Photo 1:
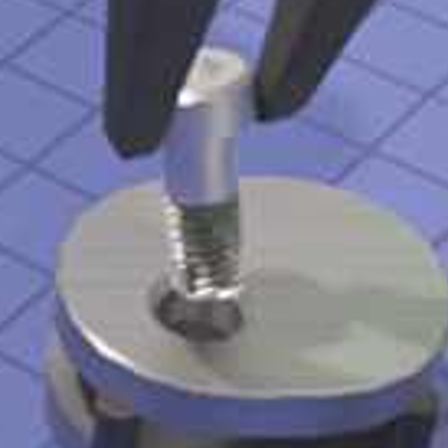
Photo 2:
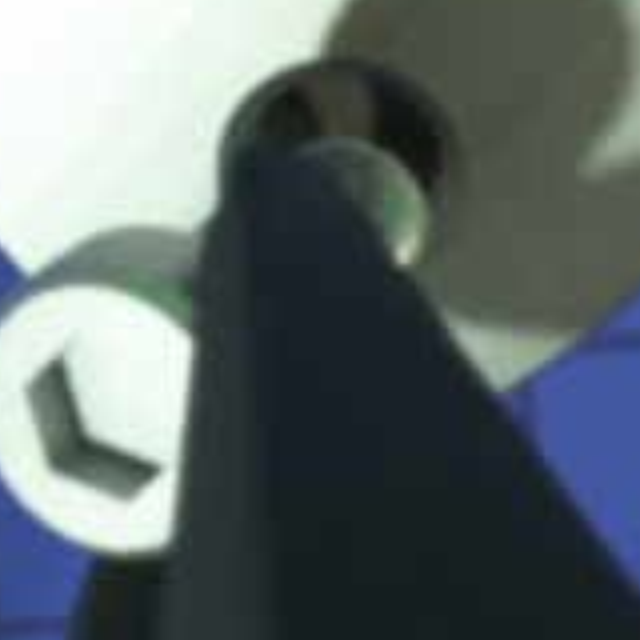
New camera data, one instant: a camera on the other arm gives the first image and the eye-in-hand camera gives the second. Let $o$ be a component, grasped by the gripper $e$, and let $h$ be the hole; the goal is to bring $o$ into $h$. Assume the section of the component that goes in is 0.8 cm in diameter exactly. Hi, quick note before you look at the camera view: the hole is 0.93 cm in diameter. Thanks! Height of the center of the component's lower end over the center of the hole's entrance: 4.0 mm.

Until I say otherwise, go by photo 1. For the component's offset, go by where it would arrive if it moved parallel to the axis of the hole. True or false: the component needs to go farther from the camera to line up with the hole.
True

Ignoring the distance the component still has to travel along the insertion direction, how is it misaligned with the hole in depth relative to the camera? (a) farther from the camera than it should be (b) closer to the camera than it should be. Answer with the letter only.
b

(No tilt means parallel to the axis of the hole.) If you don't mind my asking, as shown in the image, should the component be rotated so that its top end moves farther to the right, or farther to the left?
Its top end should move 12° farther to the right.

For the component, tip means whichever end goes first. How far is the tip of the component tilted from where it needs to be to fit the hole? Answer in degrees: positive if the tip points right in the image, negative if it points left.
+12°

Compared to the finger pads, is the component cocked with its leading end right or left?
right

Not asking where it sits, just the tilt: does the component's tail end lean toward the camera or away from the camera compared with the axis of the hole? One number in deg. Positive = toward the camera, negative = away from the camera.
-11

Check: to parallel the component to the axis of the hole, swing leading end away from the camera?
yes
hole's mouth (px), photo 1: [201, 305]
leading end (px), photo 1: [209, 283]
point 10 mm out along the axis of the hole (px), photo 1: [211, 234]
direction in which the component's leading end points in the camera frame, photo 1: [0.17, 0.90, 0.40]
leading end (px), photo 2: [350, 218]
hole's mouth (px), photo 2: [340, 176]
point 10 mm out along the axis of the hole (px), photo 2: [313, 261]
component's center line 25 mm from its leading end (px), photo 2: [103, 418]
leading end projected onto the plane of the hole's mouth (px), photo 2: [360, 186]
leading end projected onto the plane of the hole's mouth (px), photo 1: [205, 311]
